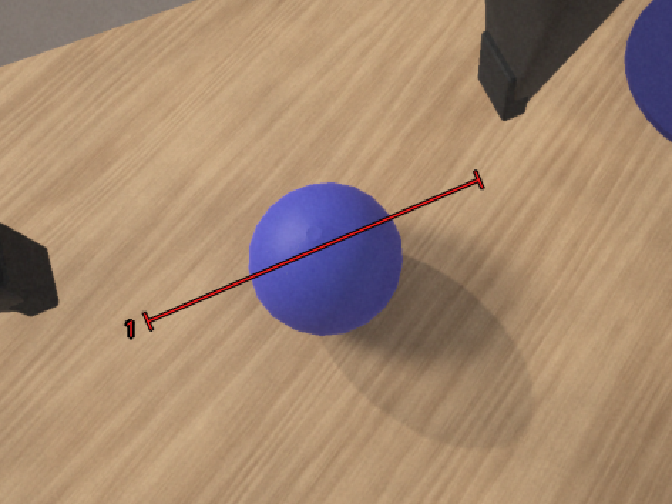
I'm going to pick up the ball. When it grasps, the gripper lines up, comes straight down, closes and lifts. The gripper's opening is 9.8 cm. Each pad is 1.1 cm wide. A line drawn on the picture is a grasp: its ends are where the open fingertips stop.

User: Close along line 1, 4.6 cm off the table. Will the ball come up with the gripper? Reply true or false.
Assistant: false
